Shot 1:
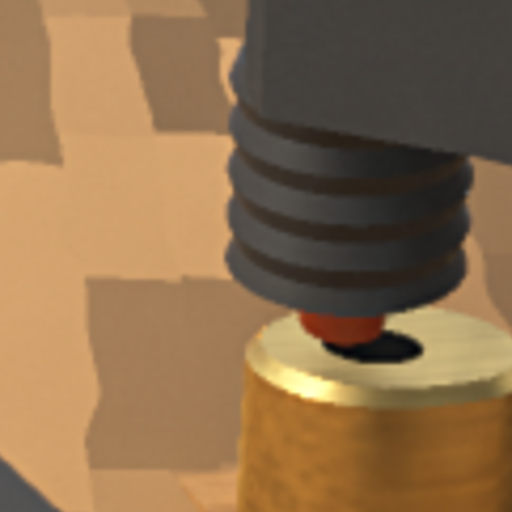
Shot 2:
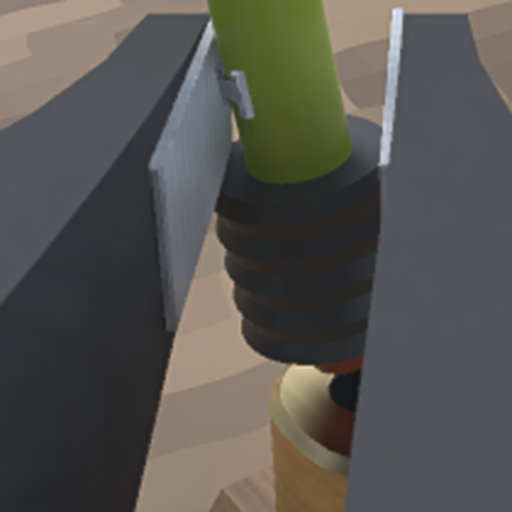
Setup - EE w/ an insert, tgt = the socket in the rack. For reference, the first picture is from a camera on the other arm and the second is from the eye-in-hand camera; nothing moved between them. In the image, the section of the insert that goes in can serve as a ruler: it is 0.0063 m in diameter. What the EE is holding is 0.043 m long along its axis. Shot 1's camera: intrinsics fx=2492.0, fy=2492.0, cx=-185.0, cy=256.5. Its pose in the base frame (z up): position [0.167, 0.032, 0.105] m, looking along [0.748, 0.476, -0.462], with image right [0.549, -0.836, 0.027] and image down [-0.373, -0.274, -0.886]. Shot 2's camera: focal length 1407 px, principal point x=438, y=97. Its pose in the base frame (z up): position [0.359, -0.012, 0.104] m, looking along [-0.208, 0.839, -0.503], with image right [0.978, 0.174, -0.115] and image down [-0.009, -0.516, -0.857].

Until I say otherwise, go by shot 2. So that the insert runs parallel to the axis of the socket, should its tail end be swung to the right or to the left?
Right
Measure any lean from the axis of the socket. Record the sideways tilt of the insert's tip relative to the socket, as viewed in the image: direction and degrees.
Right, 8.7°
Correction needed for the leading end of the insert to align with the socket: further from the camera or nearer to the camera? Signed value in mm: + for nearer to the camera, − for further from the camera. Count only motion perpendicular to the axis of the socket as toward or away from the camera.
2.1
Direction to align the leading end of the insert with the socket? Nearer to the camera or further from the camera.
Nearer
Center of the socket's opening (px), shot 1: x=372, y=346
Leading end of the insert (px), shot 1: x=342, y=323
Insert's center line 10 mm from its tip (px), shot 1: x=348, y=201
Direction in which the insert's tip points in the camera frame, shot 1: [0.06, 0.88, 0.47]
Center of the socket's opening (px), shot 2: x=368, y=387
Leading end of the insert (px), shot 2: x=343, y=355
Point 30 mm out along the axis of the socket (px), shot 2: x=360, y=97
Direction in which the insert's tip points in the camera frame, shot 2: [0.15, 0.89, 0.43]
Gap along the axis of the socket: 2.3 mm
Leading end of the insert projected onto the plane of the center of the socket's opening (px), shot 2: x=344, y=375
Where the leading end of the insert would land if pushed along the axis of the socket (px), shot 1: x=340, y=353
